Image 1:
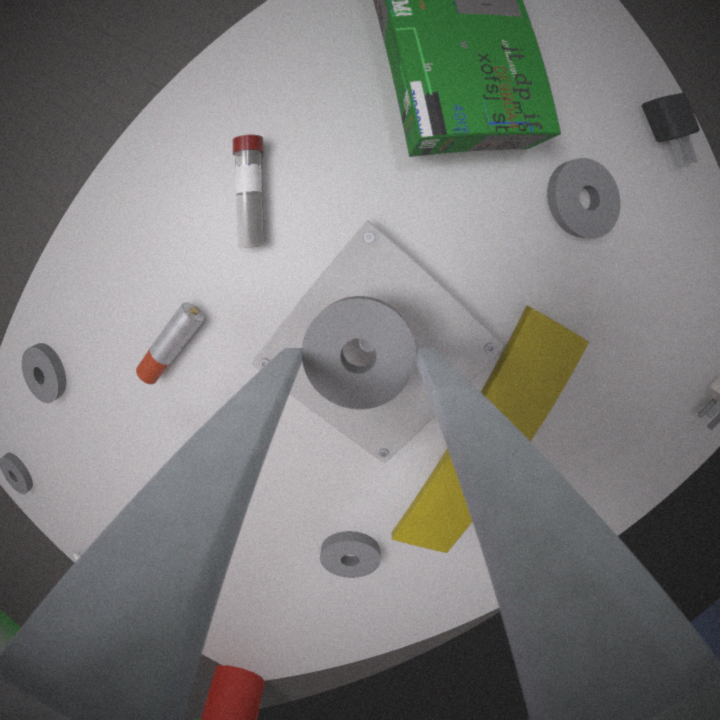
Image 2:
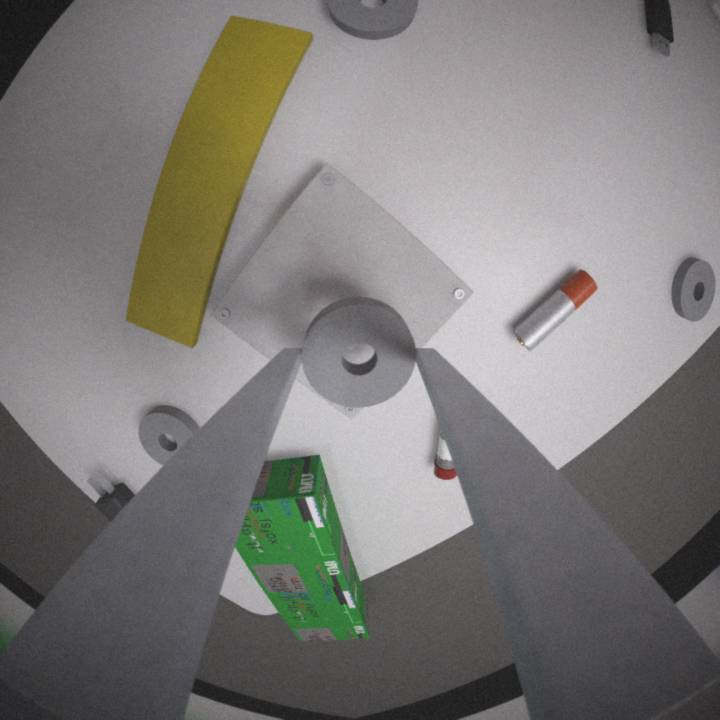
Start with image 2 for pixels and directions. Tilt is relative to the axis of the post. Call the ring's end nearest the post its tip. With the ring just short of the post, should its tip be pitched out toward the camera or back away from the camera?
Back away from the camera
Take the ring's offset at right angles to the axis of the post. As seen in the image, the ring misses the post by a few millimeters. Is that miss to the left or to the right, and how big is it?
To the right, 3.5 mm
